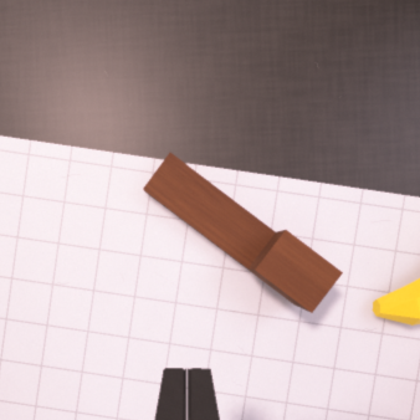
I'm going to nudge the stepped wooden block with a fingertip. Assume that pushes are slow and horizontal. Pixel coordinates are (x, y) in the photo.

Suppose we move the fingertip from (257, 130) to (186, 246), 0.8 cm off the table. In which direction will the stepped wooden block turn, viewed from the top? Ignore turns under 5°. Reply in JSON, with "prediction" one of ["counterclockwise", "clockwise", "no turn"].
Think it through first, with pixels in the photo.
In the photo, it goes mostly down.
The center of mass is at (258, 246).
The push's line passes left of the center of mass.
Pushing down, left of the center of mass, turns it counterclockwise.
Answer: {"prediction": "counterclockwise"}
